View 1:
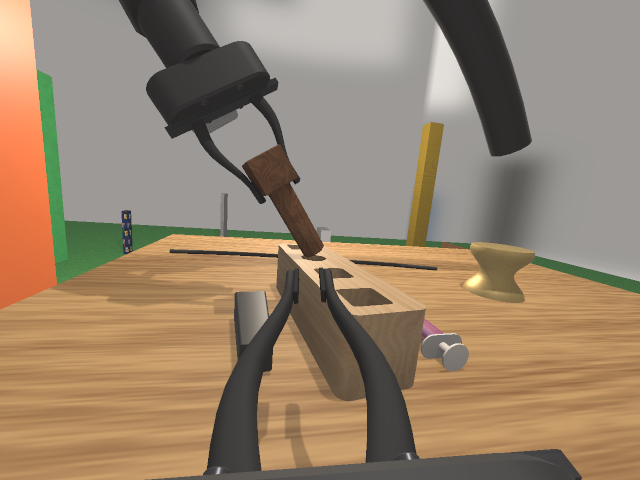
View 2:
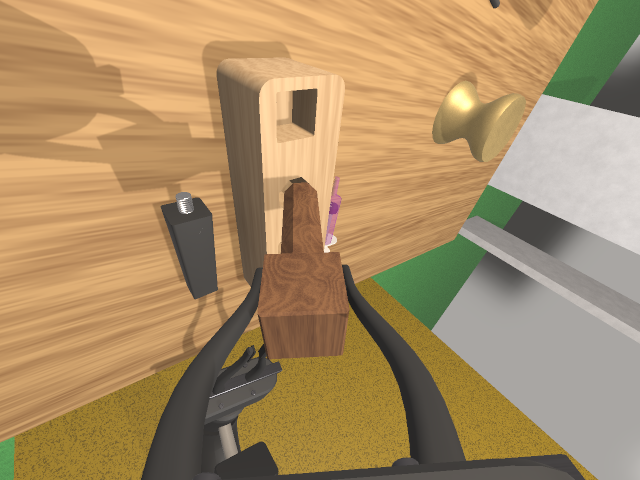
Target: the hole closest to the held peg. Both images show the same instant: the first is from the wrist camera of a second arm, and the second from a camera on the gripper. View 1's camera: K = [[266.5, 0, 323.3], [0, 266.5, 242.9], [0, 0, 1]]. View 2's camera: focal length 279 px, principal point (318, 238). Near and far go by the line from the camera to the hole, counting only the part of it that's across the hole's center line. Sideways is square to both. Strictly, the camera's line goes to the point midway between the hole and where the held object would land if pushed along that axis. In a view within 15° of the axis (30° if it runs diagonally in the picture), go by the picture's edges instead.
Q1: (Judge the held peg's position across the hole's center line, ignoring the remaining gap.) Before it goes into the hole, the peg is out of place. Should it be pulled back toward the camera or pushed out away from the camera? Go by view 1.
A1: Pulled back

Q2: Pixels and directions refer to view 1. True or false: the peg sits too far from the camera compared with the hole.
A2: True

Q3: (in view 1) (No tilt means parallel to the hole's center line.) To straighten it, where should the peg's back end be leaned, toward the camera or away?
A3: It should be leaned away from the camera.

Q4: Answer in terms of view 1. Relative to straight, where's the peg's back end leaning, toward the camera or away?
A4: It's leaning toward the camera.

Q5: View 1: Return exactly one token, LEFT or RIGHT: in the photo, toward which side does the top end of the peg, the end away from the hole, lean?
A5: LEFT

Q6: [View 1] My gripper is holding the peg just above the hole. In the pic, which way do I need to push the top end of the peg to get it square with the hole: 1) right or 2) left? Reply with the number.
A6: 1
